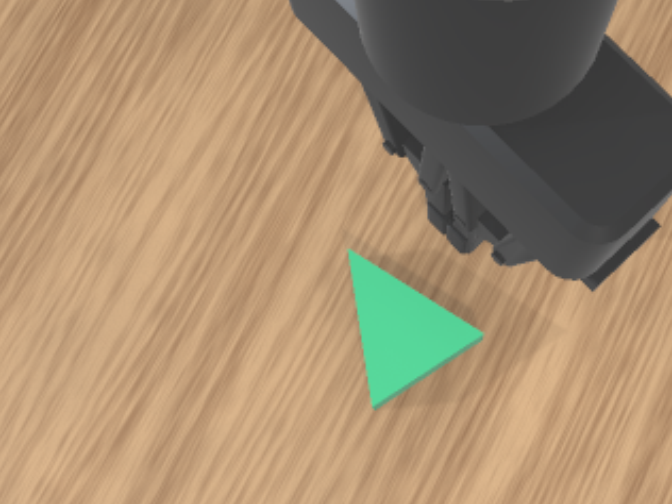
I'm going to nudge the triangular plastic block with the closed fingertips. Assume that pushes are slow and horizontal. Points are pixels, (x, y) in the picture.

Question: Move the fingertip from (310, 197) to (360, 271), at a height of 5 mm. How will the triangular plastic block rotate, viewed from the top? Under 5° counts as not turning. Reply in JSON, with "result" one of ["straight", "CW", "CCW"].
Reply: {"result": "straight"}
